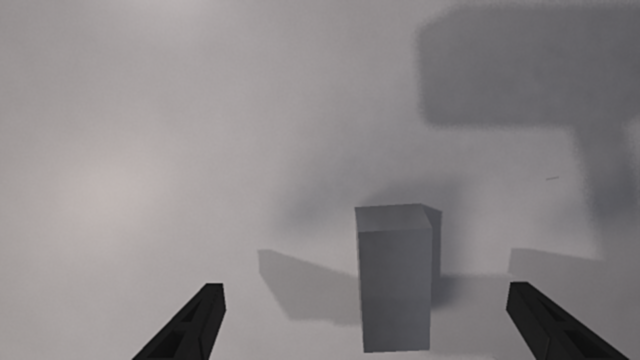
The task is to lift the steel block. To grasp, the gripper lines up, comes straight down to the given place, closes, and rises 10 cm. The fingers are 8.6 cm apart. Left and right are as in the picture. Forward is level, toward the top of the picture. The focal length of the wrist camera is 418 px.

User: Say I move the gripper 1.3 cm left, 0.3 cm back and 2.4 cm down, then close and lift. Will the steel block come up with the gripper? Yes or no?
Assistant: Yes
